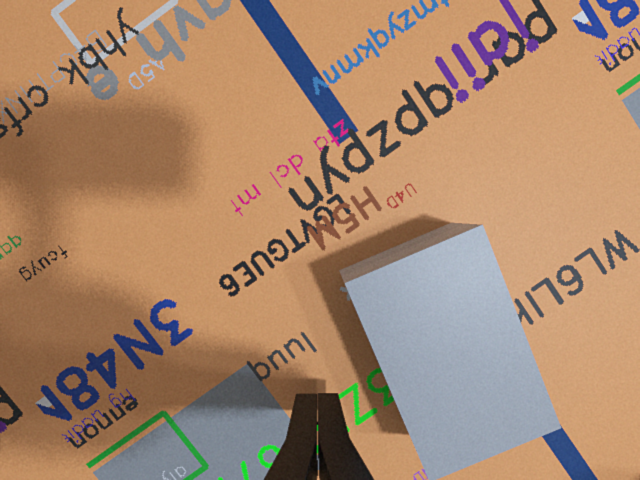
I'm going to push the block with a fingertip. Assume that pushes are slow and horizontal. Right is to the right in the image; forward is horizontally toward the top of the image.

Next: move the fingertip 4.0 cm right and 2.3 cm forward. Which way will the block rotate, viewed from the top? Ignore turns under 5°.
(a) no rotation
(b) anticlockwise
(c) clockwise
a
